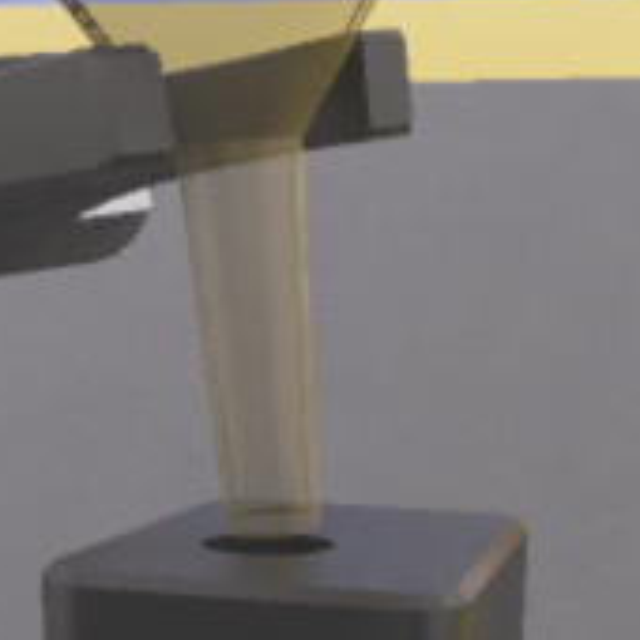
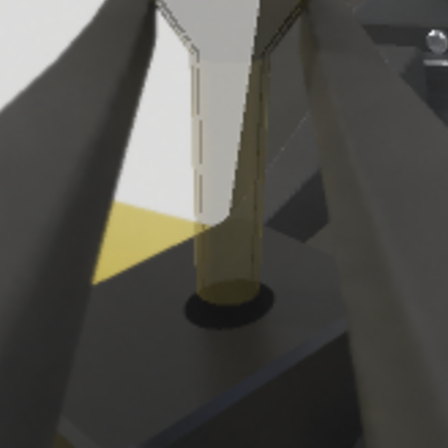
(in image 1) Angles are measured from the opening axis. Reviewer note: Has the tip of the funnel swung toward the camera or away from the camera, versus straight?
The tip has swung 5.9° away from the camera.

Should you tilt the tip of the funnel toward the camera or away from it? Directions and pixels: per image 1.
toward

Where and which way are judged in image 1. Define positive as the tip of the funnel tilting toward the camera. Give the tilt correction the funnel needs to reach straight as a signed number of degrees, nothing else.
5.9

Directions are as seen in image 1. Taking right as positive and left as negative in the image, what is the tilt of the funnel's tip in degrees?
5.4°

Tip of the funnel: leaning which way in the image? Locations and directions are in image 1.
Right
